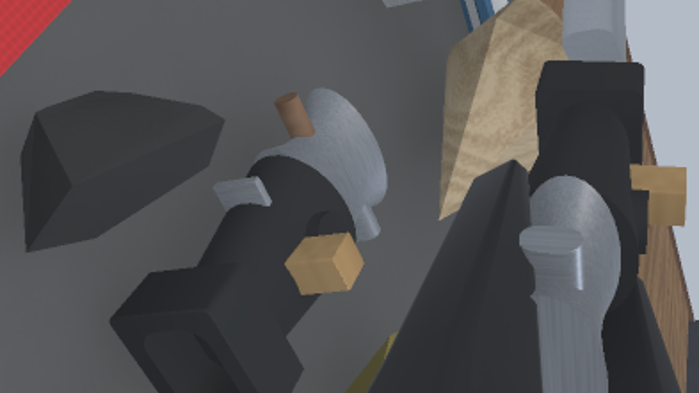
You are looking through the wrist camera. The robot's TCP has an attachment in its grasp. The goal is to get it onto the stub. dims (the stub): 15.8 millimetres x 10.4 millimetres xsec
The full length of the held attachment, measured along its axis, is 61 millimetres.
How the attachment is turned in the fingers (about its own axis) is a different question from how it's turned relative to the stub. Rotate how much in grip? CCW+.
+31°
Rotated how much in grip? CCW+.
-31°
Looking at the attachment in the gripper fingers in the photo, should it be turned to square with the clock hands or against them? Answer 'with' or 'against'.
against
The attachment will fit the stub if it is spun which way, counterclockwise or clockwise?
counterclockwise
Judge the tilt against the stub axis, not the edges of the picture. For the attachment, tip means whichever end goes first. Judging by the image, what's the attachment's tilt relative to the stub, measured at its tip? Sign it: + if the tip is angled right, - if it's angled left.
5°
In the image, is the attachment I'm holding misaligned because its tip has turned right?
Yes
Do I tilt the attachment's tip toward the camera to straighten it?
Yes.
